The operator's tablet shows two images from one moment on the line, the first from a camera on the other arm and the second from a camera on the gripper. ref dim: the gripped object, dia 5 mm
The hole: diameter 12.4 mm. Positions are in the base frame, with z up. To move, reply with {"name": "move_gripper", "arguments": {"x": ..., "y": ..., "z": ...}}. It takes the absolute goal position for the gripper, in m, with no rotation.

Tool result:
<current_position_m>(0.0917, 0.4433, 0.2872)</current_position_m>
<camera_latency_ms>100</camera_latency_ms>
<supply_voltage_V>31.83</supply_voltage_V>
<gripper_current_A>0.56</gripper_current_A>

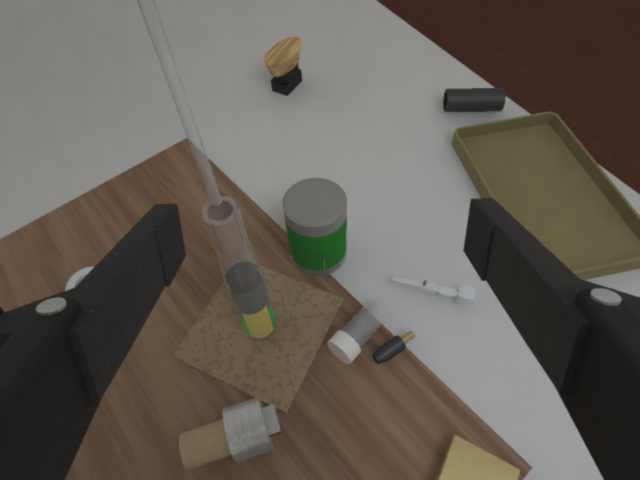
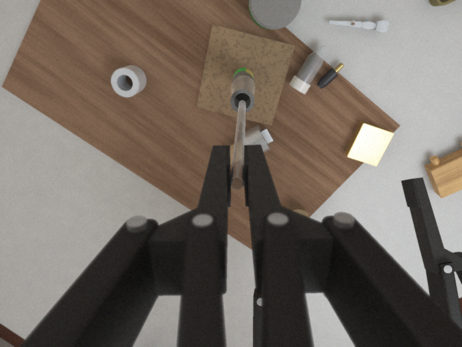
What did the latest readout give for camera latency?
100 ms
